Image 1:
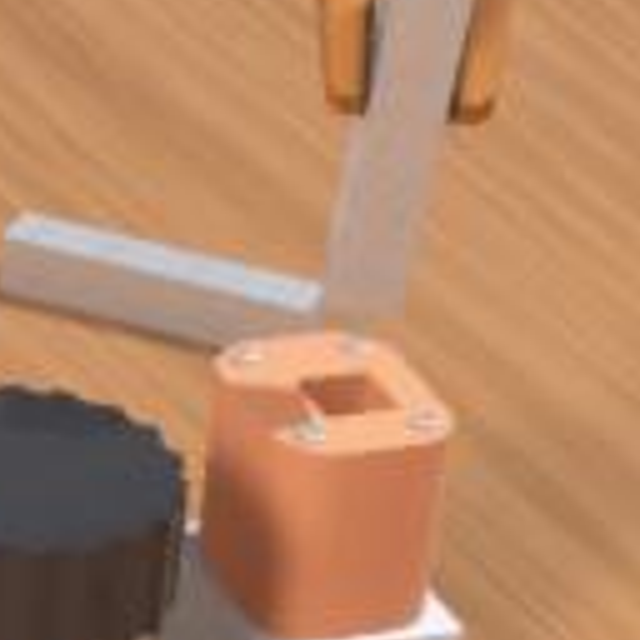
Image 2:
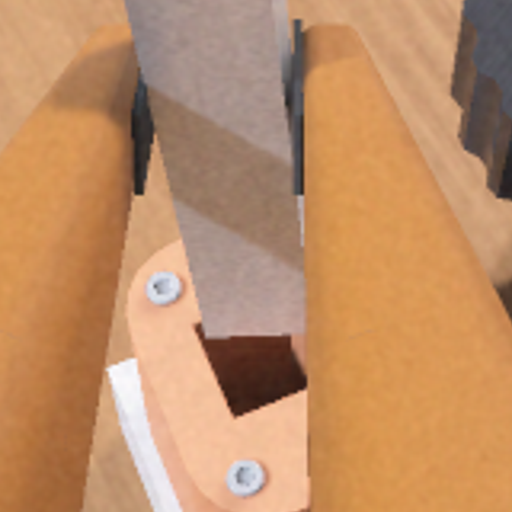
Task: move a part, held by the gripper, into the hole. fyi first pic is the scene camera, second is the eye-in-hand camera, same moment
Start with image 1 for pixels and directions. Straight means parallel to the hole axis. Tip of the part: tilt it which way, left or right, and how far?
4° to the right

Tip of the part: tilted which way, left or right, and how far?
4° to the left

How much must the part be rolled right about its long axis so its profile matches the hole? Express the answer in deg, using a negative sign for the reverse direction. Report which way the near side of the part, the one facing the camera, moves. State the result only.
+23

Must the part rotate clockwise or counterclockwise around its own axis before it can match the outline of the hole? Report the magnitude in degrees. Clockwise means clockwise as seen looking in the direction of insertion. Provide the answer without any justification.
Counterclockwise, 23 degrees

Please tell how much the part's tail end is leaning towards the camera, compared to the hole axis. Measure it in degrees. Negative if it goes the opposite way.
+3

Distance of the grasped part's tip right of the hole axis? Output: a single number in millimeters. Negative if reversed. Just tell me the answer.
0

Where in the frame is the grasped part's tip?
[360, 295]

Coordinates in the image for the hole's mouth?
[347, 393]

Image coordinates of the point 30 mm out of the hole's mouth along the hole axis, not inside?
[370, 218]

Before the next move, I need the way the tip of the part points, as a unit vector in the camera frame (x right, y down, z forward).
[-0.17, 0.84, 0.52]

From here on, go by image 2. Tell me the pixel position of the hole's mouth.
[263, 350]

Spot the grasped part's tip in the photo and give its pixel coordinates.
[260, 288]

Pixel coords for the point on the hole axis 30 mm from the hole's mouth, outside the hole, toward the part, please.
[259, 234]

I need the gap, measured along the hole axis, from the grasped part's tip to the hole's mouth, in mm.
17 mm

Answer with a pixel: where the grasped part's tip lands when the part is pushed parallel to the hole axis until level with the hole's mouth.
[262, 350]

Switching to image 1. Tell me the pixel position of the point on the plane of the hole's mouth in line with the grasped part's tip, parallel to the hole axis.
[347, 393]

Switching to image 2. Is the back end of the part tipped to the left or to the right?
left

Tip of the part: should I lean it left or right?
Left.
